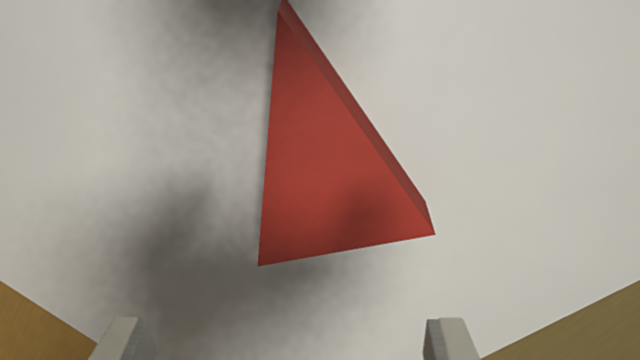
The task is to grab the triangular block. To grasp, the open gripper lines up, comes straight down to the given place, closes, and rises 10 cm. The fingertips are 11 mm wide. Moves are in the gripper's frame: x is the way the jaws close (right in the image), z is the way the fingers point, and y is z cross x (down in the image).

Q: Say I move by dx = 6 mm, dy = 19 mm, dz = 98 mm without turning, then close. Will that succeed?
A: No.

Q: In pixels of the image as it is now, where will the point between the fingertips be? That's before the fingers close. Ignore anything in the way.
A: (322, 180)
